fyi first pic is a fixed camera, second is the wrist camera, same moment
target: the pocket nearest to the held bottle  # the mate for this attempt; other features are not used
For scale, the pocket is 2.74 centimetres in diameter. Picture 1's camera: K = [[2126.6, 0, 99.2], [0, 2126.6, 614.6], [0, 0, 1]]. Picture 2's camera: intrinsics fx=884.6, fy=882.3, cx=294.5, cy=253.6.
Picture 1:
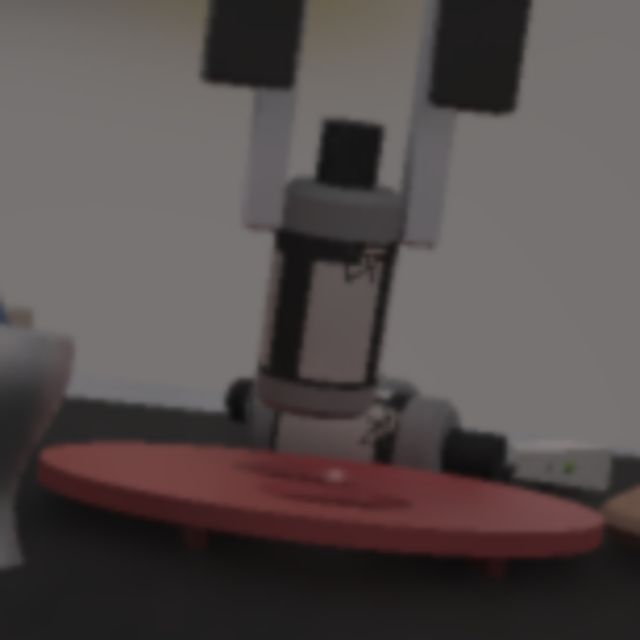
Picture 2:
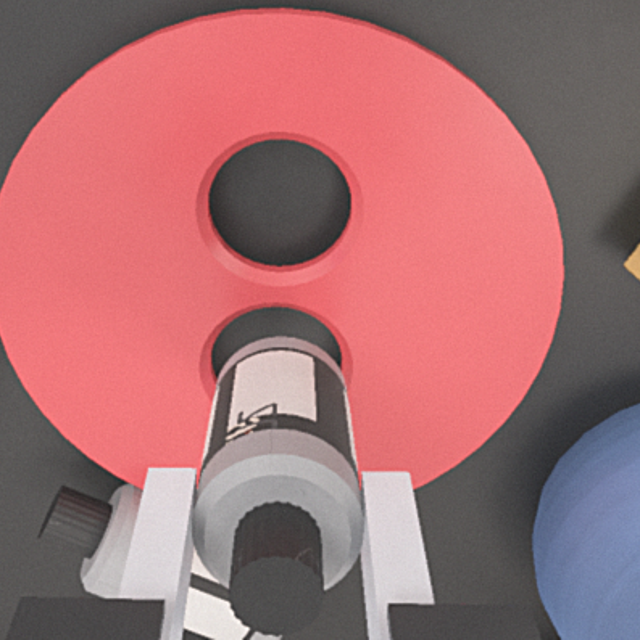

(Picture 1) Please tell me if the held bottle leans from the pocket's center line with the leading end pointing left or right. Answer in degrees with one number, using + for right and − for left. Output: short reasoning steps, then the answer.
Leading end at (312, 407)
50 mm back along its center line: (348, 158)
If it were straight, that would be at (342, 157)
The difference has a component of 6.2 px right
At about 5.09 px/mm, that's 6.2 / 5.09 = 1.2 mm
Its back end leans asin(1.2 / 50) = 1° that way, so its leading end points left
Final answer: -1
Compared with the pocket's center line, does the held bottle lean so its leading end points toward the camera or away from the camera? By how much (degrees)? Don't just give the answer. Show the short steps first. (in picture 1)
If it were straight, the held bottle would be seen about 86° from end-on
It's seen about 78° from end-on
Its back end leans 86 - 78 = 8° toward the camera, so its leading end points away from the camera
Final answer: Away, 8°
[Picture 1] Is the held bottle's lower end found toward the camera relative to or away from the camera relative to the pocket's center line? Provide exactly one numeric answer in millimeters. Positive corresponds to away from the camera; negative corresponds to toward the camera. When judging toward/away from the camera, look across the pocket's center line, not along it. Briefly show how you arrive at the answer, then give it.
Picture 1: leading end at (312, 407), pocket at (306, 473)
Picture 2: leading end at (281, 392), pocket at (276, 369)
Let g be the gap along the axis, d the offset away from picture 1's camera, and s the offset to the right in picture 1
s ≈ -0.5 mm
In picture 1 it looks 13.5 mm out along the axis: 0.99 g + 0.1 d = 13.5
In picture 2 it looks 4.3 mm out along the axis: 0.55 g + 0.82 d - 0.12 s = 4.3
Solving: g = 14.1 mm, d = -4.3 mm
Final answer: -4.3
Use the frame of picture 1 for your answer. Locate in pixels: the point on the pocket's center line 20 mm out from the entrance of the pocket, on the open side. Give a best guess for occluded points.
(318, 377)
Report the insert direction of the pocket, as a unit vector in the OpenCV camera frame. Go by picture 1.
[-0.10, 0.98, 0.18]
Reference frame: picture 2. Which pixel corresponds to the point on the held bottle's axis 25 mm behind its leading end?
(279, 463)
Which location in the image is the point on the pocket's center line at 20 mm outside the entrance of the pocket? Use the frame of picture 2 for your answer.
(274, 430)
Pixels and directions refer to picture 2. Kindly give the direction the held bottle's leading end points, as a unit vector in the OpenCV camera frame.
[0.00, -0.30, 0.95]
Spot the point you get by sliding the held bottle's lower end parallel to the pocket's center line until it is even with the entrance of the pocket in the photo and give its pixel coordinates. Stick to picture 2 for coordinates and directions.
(282, 352)
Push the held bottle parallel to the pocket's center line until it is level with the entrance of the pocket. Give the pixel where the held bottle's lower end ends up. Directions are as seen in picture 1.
(304, 475)
